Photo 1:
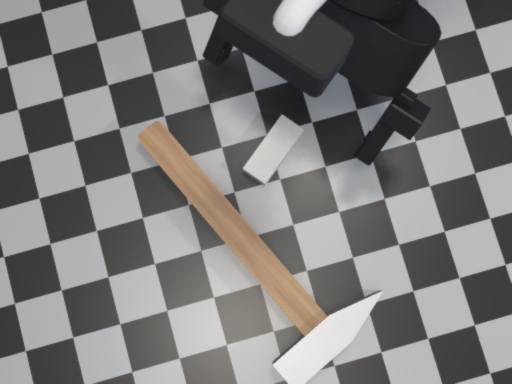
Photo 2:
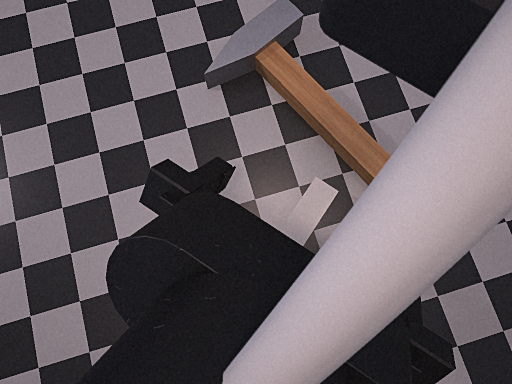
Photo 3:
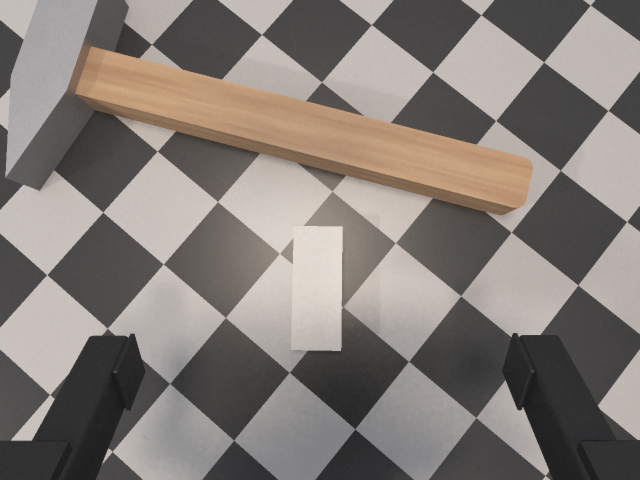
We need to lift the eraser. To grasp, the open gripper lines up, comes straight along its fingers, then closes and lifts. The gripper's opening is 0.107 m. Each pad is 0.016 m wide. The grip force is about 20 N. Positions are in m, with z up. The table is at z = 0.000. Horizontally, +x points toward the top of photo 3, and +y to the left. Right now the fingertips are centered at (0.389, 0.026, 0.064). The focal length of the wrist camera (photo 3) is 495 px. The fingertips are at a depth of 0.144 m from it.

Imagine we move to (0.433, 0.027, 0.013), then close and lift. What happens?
It's held firmly, and lifts cleanly.
